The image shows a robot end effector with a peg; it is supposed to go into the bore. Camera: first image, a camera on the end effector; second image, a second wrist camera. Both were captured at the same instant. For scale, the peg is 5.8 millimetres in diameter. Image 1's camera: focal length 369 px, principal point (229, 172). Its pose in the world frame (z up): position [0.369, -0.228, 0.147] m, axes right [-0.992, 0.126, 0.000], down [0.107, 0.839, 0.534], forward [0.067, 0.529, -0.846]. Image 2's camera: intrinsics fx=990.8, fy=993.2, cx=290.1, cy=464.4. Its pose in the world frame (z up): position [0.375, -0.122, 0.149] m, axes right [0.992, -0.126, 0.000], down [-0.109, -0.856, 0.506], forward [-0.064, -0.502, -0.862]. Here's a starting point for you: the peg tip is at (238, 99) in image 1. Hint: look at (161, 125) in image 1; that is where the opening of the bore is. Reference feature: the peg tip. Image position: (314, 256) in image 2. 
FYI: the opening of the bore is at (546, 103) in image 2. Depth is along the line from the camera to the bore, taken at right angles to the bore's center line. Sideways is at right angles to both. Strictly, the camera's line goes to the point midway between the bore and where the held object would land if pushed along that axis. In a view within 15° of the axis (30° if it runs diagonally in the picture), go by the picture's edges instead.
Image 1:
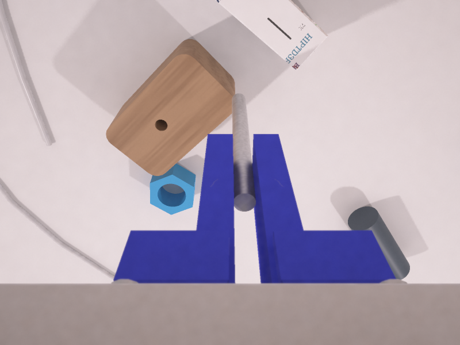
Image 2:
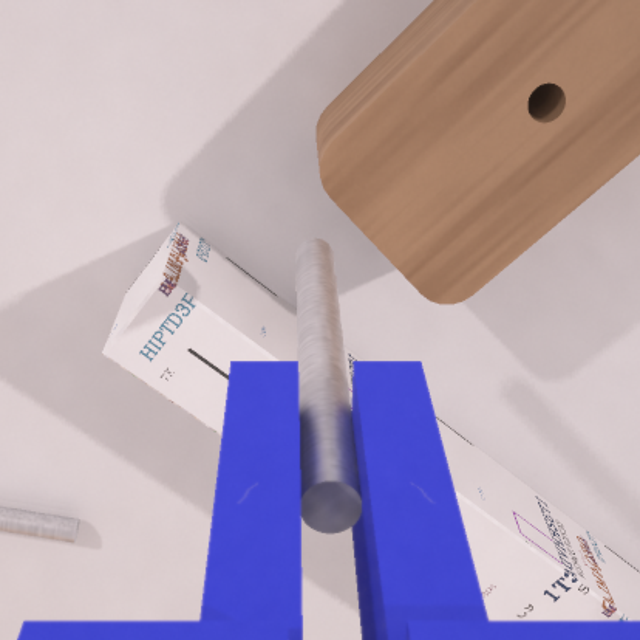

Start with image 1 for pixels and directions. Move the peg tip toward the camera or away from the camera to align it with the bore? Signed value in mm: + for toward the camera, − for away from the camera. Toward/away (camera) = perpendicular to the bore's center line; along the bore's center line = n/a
-27

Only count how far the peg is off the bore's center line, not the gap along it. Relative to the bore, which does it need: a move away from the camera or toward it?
away

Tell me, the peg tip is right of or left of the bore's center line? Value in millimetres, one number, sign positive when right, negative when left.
32

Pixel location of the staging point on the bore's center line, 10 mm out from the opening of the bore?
(157, 134)

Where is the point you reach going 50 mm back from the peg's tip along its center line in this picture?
(242, 161)

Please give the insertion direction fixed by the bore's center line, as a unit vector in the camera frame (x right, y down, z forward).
[0.00, -0.53, 0.85]

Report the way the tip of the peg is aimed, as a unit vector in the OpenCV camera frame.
[0.00, -0.53, 0.85]

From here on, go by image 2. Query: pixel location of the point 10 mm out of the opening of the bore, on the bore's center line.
(561, 116)

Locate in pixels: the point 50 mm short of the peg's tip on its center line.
(324, 404)

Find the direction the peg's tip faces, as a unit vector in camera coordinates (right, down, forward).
[0.00, -0.51, 0.86]

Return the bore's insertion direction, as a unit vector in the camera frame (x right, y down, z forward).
[0.00, -0.51, 0.86]

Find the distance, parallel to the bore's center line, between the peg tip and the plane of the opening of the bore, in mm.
17 mm

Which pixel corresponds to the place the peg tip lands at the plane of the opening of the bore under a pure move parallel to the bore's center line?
(312, 223)

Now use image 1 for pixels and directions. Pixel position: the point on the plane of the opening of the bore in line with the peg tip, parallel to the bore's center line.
(238, 86)

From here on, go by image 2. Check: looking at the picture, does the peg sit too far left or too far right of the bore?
Too far left

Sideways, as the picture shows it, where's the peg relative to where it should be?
Too far left
